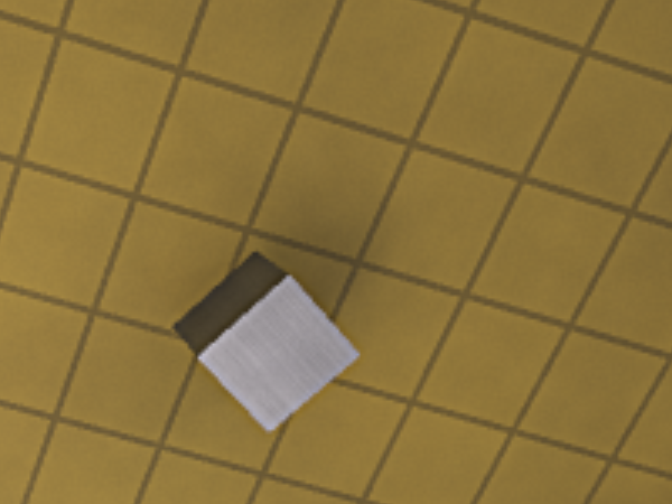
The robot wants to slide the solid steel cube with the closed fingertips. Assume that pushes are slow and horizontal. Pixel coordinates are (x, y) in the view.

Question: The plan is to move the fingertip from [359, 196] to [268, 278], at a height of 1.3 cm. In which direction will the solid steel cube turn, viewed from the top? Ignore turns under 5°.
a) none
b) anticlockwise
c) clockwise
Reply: b
